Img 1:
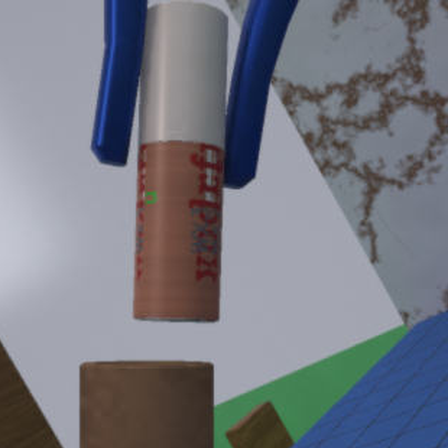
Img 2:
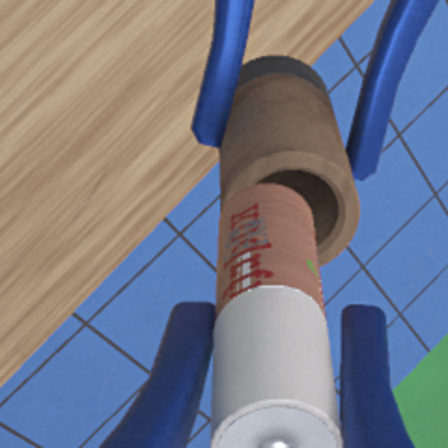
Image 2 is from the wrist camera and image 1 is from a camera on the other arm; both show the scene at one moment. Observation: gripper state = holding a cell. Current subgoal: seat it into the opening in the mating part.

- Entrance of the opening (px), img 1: (146, 362)
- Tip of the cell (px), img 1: (175, 321)
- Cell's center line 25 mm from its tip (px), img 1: (180, 169)
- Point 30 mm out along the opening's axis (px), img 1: (146, 182)
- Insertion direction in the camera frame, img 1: [0.00, 1.00, 0.02]
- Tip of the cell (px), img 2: (266, 224)
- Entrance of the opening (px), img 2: (291, 215)
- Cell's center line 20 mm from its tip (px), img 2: (269, 298)
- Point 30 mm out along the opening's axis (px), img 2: (308, 326)
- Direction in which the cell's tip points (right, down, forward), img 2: [-0.09, -0.41, 0.91]
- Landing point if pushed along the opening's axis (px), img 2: (263, 202)
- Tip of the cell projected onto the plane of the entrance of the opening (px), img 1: (176, 363)
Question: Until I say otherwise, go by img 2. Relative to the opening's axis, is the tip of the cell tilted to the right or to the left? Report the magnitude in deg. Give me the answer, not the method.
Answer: 2° right
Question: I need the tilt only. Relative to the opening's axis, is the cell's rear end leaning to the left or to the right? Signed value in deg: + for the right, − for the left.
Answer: -2
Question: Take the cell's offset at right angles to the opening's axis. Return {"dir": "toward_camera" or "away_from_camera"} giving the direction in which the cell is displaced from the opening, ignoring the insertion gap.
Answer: {"dir": "toward_camera"}
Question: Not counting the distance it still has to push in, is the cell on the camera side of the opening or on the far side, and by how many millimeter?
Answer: On the camera side, 3 mm.
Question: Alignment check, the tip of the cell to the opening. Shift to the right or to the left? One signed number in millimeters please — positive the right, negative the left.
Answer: +4
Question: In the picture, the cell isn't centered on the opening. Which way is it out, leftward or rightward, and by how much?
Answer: Leftward, 4 mm
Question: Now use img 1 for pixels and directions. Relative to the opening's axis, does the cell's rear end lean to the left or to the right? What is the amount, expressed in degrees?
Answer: 2° right
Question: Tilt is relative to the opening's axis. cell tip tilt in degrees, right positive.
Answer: -2
